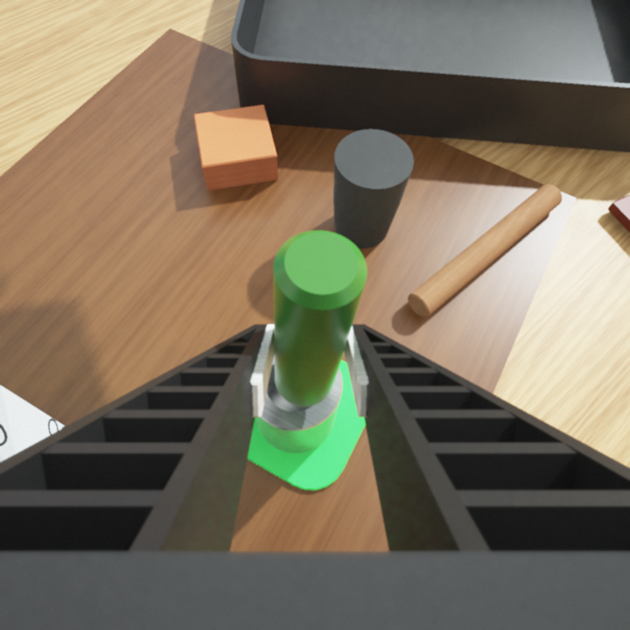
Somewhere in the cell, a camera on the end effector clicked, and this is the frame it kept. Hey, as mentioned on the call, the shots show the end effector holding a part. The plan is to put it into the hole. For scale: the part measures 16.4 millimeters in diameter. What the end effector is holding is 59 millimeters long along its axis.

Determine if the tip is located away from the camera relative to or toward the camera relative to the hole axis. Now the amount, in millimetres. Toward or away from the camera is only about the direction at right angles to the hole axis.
2 mm toward
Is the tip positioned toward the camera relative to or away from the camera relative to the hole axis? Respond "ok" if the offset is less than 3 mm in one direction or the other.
ok
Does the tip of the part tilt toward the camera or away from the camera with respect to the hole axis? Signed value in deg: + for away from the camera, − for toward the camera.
-1.2
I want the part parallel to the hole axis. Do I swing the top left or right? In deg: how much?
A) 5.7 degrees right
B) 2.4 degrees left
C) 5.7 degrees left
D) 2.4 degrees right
B
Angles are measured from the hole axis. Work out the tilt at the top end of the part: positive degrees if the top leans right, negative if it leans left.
+2.4°
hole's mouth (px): (295,382)
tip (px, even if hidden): (304,379)
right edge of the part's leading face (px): (326,379)
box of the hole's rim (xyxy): [265, 355, 324, 411]
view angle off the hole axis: 18.0 degrees
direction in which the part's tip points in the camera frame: [-0.06, 0.47, 0.88]
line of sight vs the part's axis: 19.7 degrees
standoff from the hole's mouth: 8 mm
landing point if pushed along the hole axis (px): (303,388)
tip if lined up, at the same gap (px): (294,374)
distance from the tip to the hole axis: 3 mm
